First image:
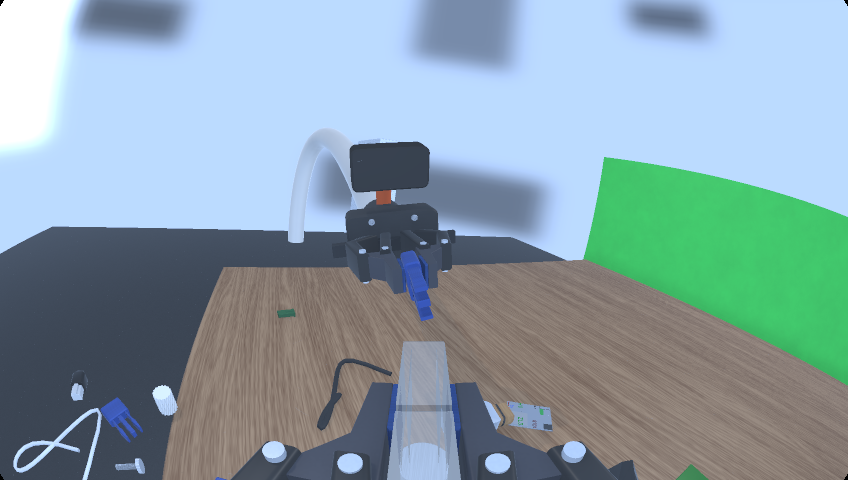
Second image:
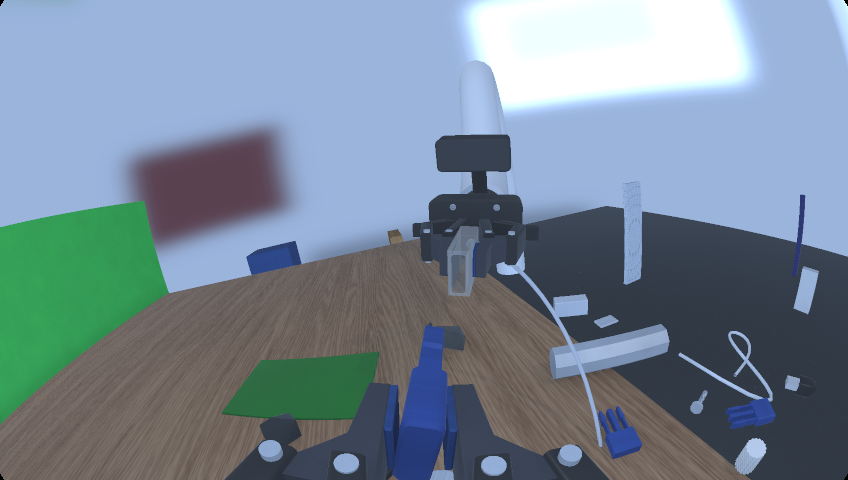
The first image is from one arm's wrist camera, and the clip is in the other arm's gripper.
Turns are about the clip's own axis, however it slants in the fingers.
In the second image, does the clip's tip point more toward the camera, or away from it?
Away
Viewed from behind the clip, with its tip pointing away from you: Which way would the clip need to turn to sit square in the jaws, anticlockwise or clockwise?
Anticlockwise
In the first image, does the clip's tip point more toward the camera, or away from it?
Toward
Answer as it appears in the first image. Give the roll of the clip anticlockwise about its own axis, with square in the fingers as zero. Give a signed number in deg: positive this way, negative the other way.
7
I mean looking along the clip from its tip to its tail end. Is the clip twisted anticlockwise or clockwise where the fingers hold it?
Anticlockwise
